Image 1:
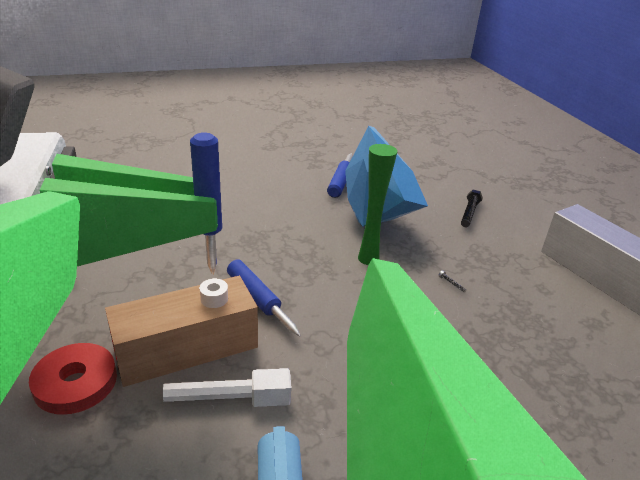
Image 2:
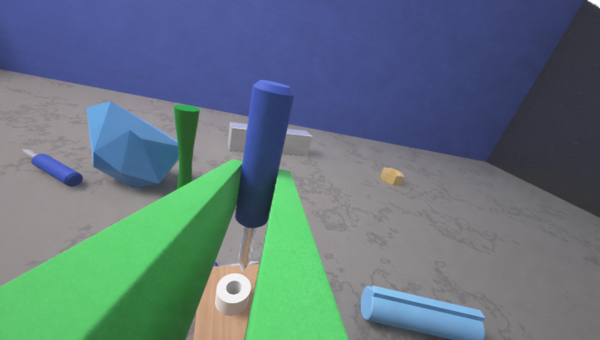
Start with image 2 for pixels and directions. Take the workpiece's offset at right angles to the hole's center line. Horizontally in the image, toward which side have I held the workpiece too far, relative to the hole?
The right.
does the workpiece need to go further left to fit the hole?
yes
